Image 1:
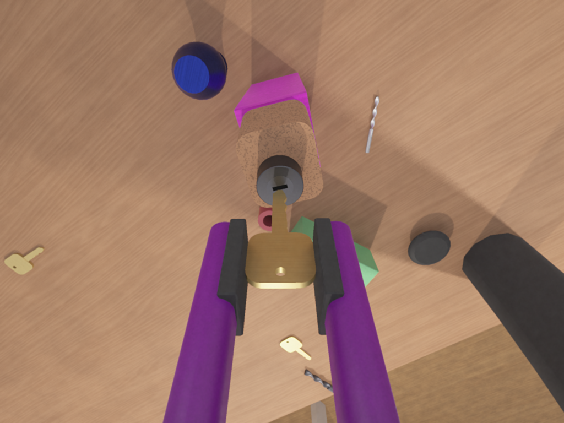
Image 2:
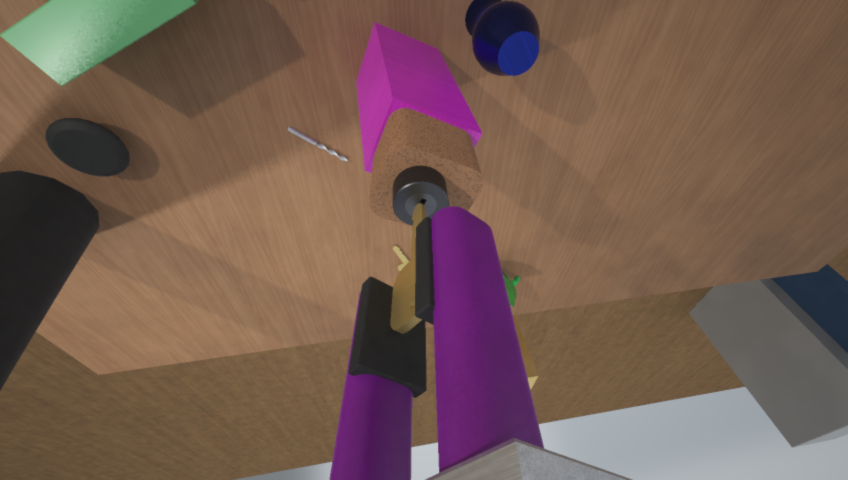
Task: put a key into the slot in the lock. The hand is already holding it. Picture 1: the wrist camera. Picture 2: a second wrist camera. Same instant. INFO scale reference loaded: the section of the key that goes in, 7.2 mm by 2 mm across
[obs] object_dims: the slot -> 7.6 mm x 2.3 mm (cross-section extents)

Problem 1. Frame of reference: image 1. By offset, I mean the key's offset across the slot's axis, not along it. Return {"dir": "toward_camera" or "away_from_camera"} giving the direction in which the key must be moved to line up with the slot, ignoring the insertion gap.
{"dir": "toward_camera"}

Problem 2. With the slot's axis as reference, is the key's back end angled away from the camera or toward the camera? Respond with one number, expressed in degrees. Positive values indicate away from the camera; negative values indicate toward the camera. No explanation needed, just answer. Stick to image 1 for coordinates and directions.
3.9

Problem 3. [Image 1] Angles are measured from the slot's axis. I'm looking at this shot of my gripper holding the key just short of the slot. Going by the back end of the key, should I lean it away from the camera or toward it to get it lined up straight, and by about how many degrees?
Toward the camera, 3.9°

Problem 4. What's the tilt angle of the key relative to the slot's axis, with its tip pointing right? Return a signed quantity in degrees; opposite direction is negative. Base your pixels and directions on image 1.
1.2

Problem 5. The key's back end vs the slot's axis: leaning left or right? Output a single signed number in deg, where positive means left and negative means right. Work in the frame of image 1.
1.2

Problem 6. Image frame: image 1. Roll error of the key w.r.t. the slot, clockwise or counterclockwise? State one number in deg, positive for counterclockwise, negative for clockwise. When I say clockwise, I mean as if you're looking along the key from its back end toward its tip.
-13.5

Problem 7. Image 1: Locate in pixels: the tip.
(280, 191)

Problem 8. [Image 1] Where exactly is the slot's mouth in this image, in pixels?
(280, 187)

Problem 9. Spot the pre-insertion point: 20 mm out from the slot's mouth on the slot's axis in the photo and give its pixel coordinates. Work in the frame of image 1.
(281, 210)

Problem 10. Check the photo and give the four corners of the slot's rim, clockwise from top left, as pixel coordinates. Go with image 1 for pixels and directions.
(272, 187), (286, 184), (288, 187), (273, 191)

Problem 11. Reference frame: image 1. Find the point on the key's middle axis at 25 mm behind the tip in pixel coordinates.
(280, 225)

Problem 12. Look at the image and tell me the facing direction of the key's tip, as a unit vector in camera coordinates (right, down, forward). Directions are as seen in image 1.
[-0.01, -0.65, 0.76]

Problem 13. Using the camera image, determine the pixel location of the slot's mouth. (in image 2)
(420, 205)

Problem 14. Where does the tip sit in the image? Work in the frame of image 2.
(418, 206)

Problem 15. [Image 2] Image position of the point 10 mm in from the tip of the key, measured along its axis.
(418, 221)

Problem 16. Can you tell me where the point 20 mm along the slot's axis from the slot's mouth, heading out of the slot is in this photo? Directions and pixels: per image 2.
(423, 238)

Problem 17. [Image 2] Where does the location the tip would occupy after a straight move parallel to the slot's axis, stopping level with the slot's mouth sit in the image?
(418, 204)

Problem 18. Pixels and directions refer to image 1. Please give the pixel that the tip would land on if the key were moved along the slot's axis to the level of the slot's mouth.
(280, 190)
